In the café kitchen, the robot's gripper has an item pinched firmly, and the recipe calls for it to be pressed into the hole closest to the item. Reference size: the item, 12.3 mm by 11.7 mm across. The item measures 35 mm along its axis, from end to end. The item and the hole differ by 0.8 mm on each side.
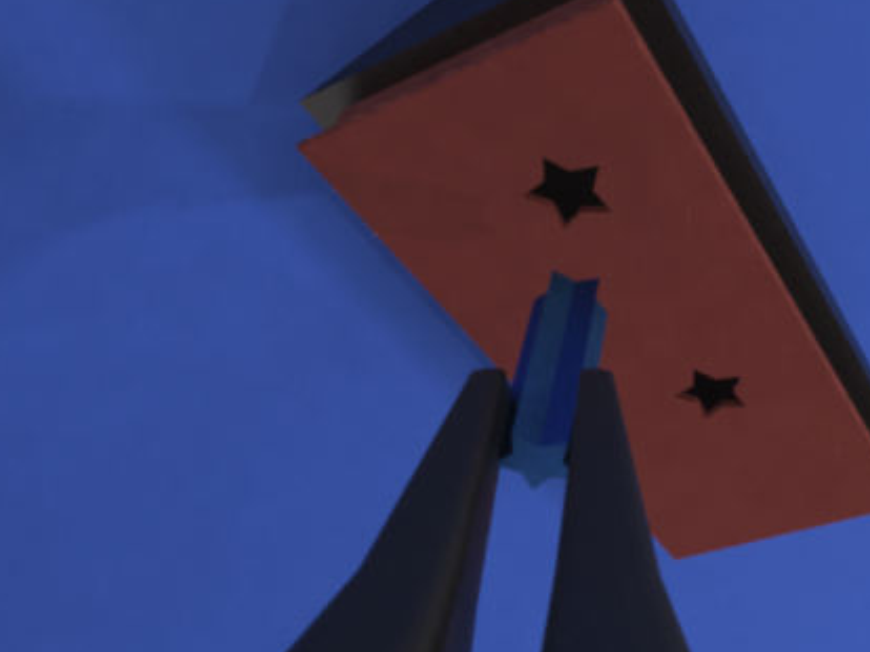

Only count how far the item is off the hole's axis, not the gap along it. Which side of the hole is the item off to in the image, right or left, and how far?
Right, 4.6 mm
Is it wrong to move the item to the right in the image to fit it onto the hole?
Yes
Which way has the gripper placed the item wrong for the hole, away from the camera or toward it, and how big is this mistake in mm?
Away from the camera, 8.7 mm.
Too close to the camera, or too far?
Too far.
